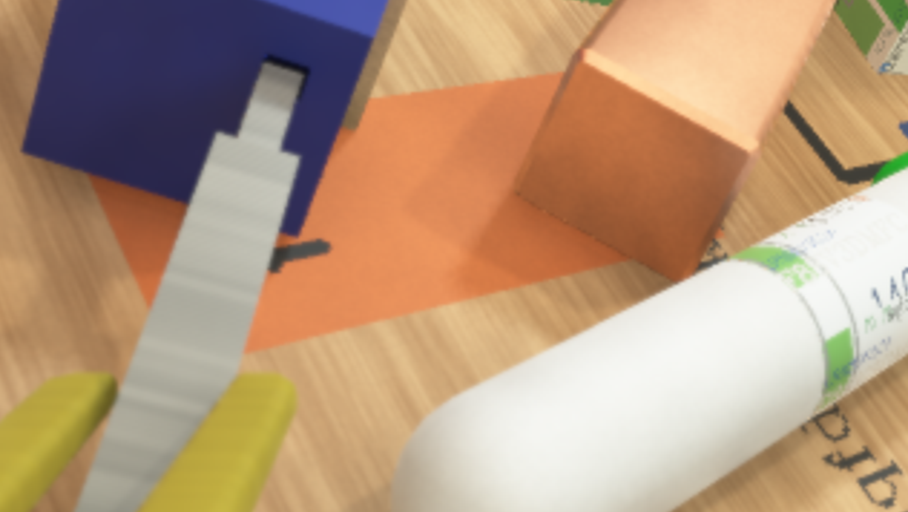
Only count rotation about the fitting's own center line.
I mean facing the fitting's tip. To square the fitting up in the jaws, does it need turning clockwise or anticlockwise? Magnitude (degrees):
Clockwise, 26°

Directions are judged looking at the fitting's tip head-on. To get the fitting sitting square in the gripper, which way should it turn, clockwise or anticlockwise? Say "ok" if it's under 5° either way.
Clockwise

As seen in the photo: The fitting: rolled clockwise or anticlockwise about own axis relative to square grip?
Clockwise

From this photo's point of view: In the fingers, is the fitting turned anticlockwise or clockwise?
Clockwise
